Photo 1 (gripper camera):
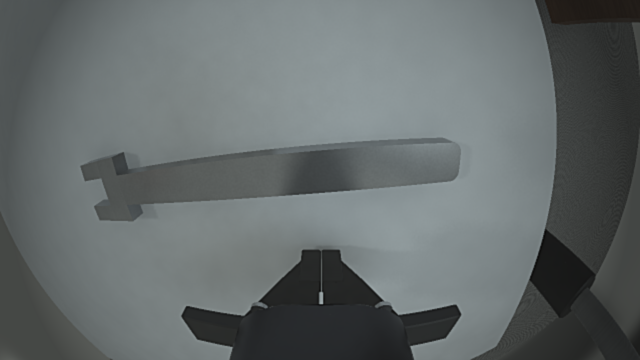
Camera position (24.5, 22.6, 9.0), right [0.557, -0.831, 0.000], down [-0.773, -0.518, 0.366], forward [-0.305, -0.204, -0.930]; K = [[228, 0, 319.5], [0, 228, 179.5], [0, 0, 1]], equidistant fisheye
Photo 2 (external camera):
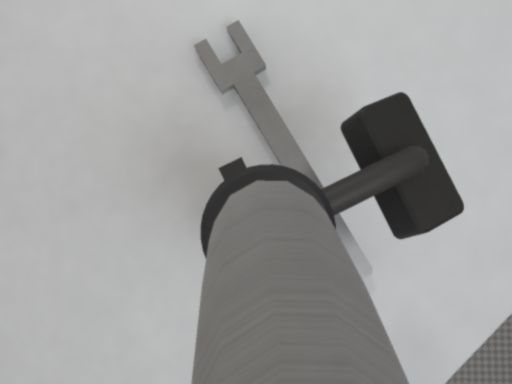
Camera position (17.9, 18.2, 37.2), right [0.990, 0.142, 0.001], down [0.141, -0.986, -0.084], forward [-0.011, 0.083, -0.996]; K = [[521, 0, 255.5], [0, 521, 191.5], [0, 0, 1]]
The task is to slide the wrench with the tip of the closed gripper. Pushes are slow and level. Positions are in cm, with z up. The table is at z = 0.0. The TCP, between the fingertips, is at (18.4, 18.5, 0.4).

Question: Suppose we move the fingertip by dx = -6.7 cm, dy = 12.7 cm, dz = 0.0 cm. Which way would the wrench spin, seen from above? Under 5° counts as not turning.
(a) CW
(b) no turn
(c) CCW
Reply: b
